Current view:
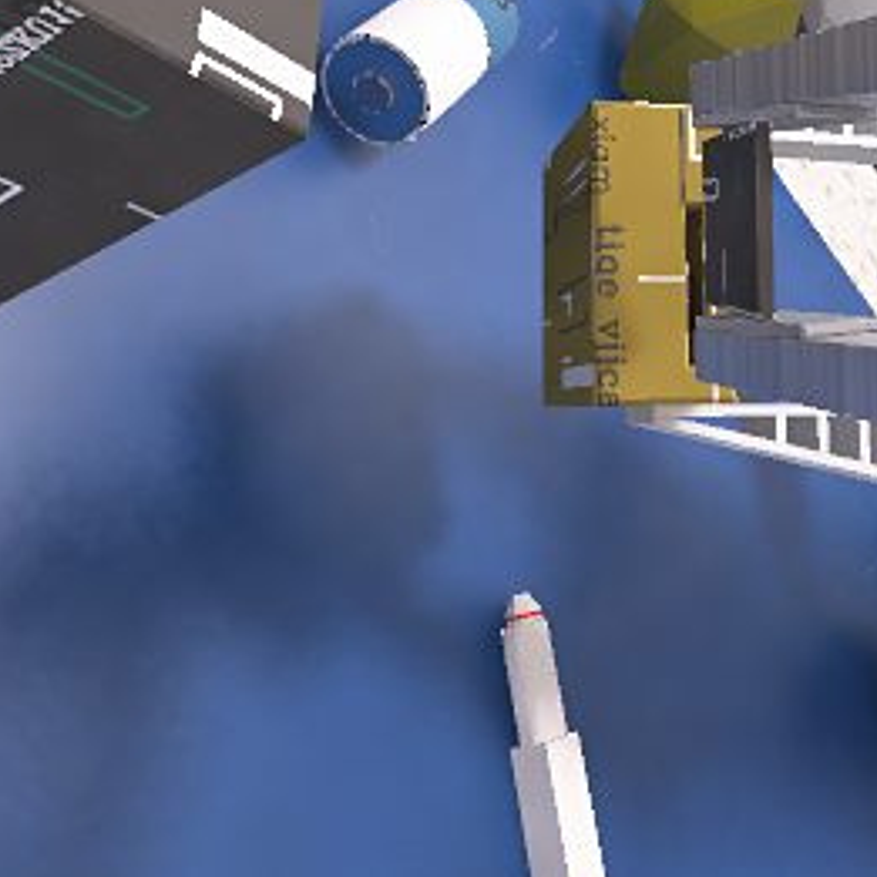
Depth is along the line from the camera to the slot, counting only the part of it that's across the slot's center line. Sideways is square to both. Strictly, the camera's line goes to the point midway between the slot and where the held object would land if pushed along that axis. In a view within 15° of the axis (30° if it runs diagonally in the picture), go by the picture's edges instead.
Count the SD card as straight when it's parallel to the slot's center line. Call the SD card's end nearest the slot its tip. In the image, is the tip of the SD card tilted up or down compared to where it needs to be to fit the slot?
up

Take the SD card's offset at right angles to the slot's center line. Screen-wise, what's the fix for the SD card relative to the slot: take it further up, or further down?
Take it further down on the screen.

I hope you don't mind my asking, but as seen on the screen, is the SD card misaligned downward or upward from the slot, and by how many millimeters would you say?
Upward, 8 mm

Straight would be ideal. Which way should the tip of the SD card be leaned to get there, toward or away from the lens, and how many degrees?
Toward the lens, 8°

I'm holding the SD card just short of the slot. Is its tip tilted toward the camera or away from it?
Away from the camera.

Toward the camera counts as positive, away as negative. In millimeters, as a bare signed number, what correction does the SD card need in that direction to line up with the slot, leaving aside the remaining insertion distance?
3
